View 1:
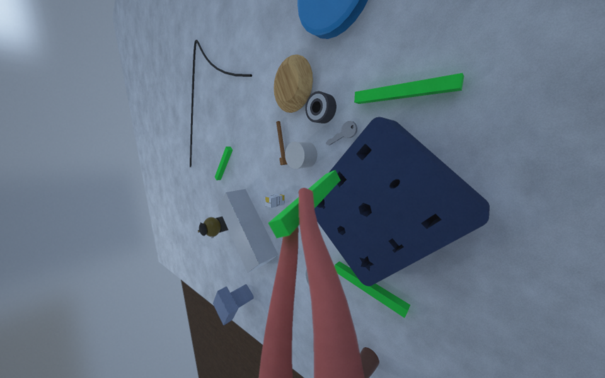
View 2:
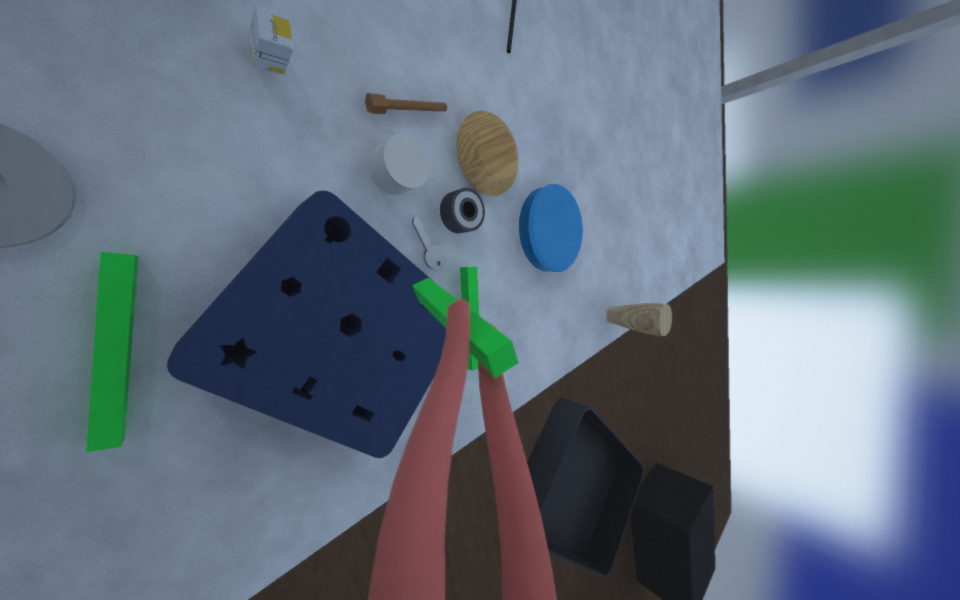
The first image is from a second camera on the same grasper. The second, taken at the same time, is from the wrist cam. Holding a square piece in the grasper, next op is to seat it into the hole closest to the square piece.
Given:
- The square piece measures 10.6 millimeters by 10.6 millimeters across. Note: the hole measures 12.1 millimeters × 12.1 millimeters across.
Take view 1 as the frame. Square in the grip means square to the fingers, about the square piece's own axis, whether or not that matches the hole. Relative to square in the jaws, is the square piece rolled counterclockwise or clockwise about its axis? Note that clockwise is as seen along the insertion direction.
clockwise
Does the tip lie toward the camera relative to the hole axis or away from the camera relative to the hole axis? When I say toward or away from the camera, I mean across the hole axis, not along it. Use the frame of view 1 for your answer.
toward
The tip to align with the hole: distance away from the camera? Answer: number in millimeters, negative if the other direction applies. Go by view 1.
13.0
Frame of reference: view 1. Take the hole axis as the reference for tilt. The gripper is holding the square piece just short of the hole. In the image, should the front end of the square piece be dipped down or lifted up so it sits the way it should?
down
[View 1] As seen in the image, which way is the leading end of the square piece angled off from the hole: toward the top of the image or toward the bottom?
top
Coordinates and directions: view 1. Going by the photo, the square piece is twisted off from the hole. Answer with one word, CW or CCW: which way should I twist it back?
CCW
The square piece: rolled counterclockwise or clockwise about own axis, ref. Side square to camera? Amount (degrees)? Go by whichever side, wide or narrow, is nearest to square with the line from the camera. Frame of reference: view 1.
Can't tell exactly from this view: somewhere between 28 deg clockwise and 0 deg. A closer look or another angle would help.
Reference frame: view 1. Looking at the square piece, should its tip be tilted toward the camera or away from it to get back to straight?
toward
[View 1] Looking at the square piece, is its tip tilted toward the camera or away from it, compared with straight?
away
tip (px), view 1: (333, 177)
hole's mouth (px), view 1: (339, 179)
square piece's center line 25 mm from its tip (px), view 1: (322, 187)
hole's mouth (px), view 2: (389, 271)
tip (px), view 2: (423, 289)
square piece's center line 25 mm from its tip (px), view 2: (438, 302)
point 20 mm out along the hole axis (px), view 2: (403, 270)
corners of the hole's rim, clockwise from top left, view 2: (387, 257), (401, 269), (391, 284), (376, 272)
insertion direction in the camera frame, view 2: [-0.63, -0.06, 0.77]
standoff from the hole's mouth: 30.0 mm
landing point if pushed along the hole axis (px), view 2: (400, 288)
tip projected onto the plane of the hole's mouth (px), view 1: (349, 174)
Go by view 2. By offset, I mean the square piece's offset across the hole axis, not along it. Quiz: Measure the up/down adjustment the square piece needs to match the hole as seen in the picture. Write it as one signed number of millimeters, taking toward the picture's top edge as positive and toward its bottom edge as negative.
+11.0 mm
